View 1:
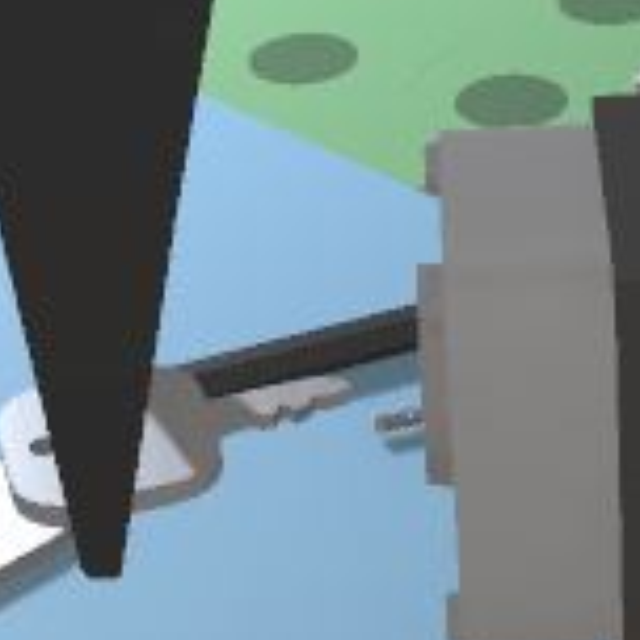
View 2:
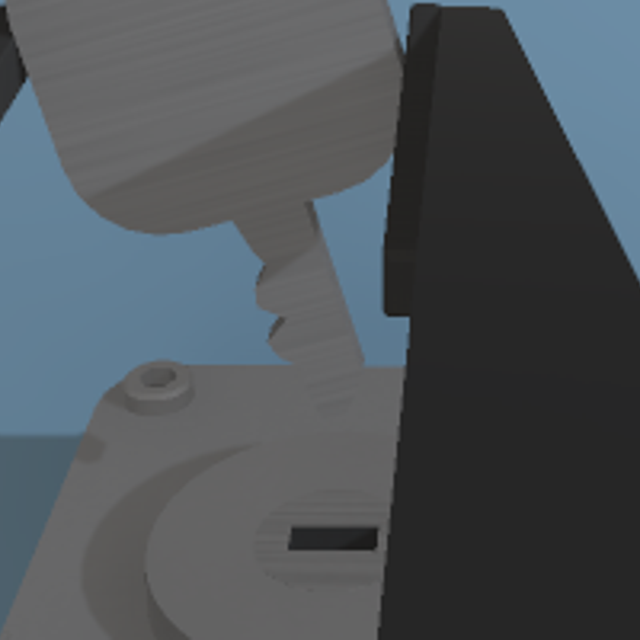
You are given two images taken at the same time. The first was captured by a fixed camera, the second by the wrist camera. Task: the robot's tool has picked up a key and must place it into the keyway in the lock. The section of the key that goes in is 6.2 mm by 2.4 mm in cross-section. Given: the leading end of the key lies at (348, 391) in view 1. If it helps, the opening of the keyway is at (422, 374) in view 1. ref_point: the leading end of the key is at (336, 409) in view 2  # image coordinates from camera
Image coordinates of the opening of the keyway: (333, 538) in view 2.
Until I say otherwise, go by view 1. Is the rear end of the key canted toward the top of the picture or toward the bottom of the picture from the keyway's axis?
Down
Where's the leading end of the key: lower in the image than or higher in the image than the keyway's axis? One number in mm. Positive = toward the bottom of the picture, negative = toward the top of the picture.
1.7
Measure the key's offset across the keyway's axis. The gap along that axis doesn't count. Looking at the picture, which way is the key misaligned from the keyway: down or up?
Down
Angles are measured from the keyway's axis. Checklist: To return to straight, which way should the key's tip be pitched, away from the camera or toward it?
The tip should be pitched 13° toward the camera.
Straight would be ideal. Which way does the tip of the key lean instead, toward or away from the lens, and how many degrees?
Away from the lens, 13°
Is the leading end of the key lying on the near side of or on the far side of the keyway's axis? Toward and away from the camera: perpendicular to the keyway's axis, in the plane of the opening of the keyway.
Far side
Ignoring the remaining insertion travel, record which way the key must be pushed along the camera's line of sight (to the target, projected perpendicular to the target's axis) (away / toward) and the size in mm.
Toward, 1.4 mm
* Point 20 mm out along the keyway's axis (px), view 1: (267, 383)
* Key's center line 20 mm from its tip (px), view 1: (195, 424)
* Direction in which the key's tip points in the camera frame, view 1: [0.94, -0.17, 0.29]
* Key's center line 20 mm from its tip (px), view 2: (257, 179)
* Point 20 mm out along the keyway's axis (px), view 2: (329, 303)
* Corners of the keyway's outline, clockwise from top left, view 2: (291, 526), (378, 527), (376, 551), (287, 551)
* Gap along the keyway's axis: 9.8 mm
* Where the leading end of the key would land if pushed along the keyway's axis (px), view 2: (338, 521)
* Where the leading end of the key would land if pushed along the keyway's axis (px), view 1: (423, 387)
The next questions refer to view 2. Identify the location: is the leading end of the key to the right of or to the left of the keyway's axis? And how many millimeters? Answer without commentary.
0.4 mm right
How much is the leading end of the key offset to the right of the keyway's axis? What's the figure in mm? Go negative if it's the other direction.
0.4
